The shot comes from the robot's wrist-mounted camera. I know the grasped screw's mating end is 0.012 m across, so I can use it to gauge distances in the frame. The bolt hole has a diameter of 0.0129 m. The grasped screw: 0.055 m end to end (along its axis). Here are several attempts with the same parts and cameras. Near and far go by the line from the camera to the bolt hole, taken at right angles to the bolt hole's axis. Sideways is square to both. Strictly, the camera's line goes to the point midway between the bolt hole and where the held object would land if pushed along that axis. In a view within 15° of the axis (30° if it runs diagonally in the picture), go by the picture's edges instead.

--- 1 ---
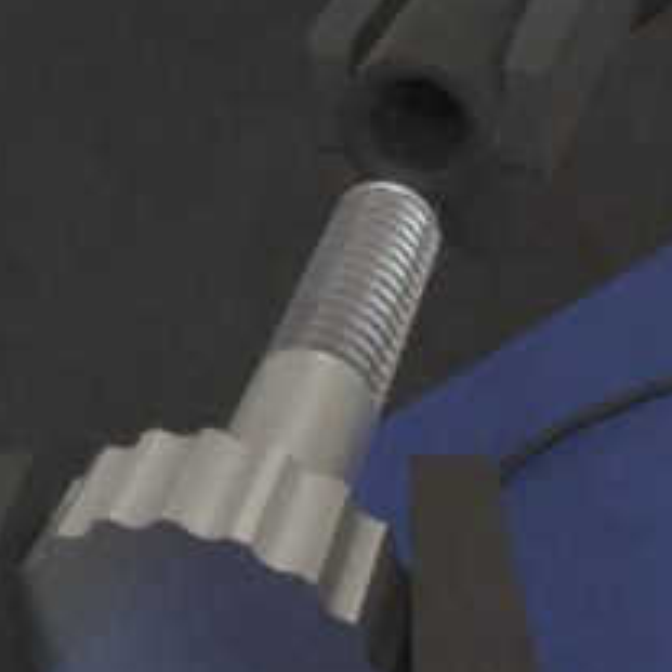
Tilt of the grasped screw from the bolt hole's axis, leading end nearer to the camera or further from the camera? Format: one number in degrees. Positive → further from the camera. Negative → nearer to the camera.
-4
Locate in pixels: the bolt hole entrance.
(413, 132)
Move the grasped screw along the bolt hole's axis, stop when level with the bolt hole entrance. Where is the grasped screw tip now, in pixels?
(436, 134)

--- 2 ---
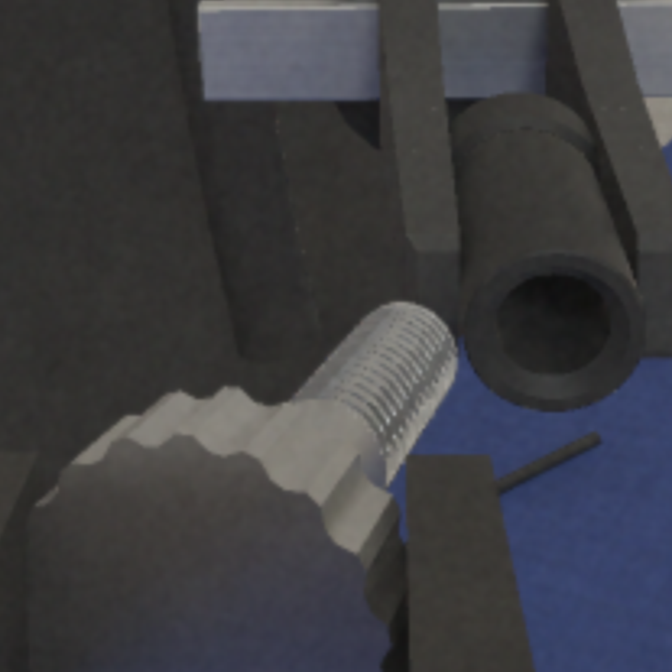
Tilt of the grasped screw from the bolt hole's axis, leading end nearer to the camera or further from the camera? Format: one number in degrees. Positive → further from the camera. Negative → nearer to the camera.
+13
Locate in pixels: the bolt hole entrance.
(555, 333)
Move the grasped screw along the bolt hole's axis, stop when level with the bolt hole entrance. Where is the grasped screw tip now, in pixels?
(406, 338)

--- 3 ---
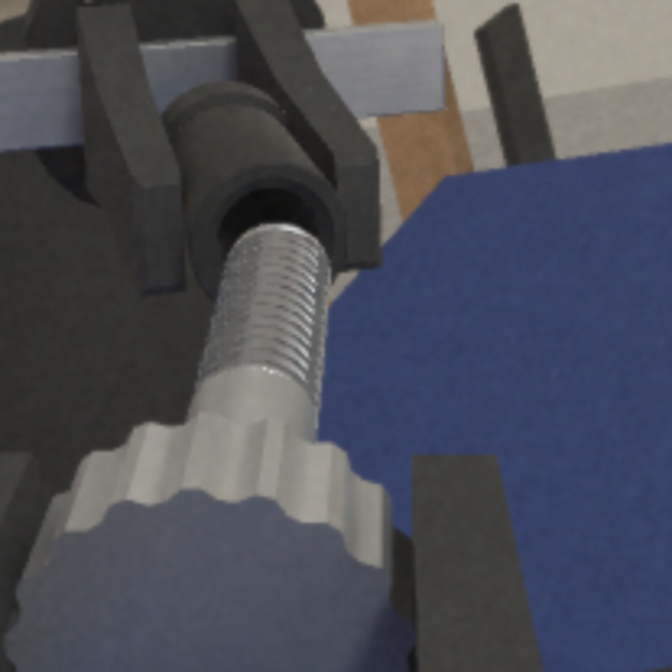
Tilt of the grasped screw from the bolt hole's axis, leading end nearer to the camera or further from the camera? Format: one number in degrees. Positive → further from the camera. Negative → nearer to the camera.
-1
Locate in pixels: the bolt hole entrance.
(270, 241)
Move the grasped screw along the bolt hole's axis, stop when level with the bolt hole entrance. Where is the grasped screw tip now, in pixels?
(251, 219)

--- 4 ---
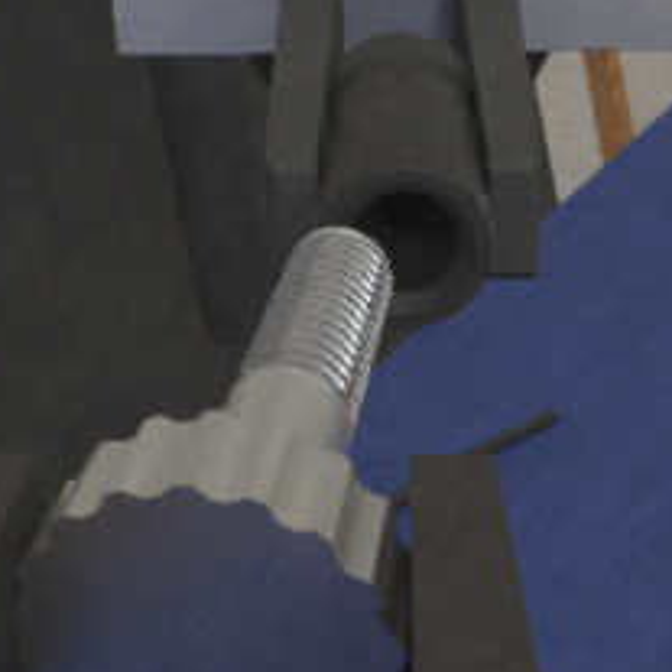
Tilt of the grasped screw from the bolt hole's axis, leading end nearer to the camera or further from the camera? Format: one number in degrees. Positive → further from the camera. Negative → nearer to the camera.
0
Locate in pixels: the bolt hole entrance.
(403, 250)
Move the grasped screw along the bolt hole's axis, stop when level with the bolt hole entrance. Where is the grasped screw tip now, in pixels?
(342, 249)

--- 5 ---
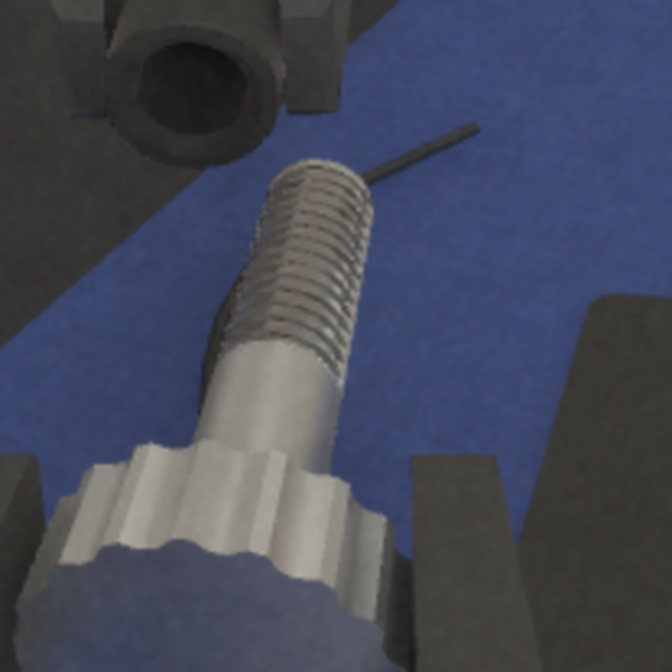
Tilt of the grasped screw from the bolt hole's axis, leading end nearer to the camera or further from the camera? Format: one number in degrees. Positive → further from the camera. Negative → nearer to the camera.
+2
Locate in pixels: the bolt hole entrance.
(189, 99)
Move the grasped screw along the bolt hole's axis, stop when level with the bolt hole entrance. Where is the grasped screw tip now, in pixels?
(323, 142)

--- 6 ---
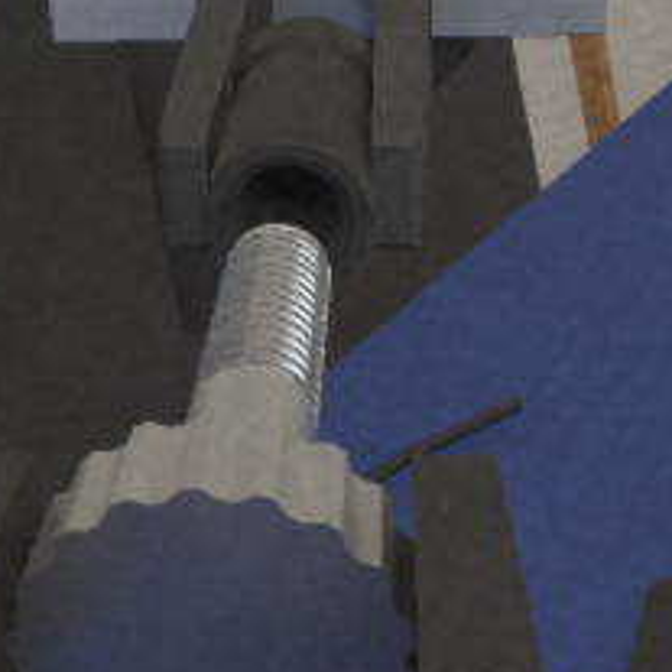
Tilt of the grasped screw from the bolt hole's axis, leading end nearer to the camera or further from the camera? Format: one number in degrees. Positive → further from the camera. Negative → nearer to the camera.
0
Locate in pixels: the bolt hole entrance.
(286, 221)
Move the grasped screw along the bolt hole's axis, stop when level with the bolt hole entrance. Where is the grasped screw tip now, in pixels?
(286, 221)

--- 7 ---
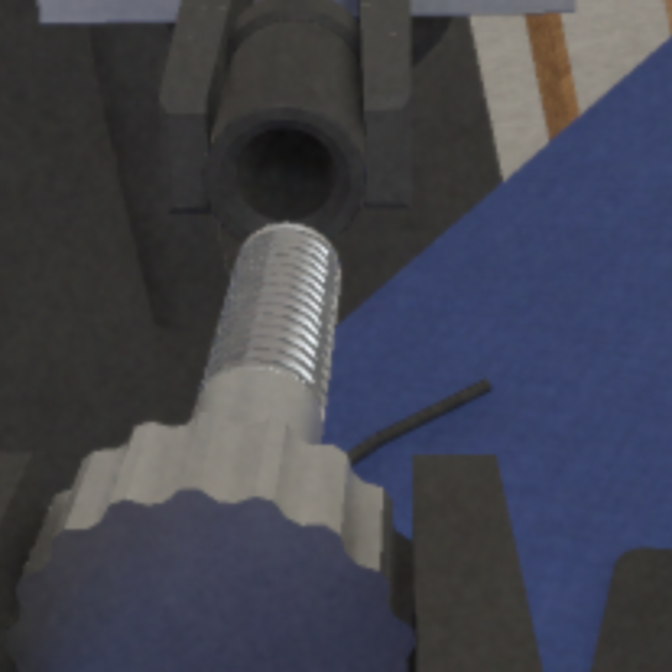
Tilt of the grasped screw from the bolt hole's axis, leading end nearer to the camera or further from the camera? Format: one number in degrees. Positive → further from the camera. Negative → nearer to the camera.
0
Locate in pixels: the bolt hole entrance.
(284, 180)
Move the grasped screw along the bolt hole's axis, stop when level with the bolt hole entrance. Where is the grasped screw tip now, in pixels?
(294, 191)

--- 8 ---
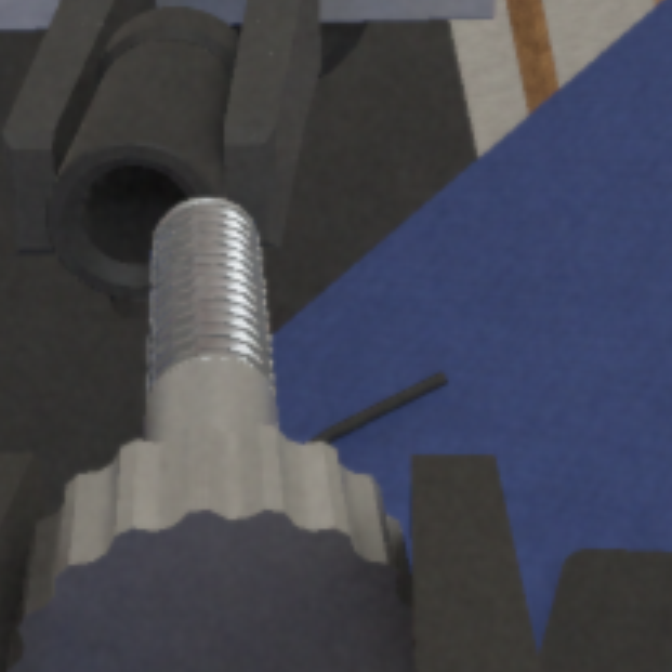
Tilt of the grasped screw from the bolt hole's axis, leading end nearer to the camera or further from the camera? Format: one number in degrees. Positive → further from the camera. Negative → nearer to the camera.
-2
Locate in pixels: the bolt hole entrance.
(133, 223)
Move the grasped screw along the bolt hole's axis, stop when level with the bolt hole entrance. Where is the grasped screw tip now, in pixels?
(212, 209)
